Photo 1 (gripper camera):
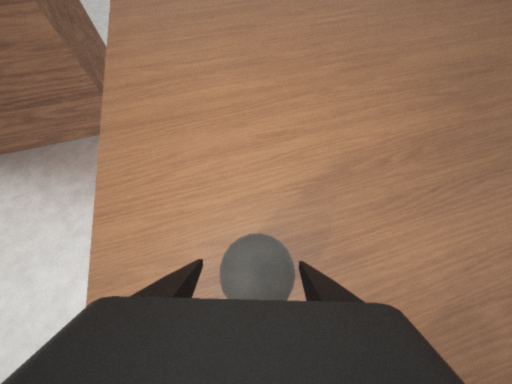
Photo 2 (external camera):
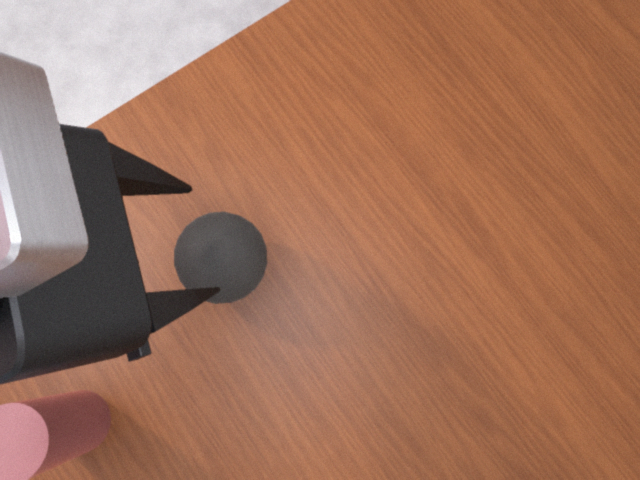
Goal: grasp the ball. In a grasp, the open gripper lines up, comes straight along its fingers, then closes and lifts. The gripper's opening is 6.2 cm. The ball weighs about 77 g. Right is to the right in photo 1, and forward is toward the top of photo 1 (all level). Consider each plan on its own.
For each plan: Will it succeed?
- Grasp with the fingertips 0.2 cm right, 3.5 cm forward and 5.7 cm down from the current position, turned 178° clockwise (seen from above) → No
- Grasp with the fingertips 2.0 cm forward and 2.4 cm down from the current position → No
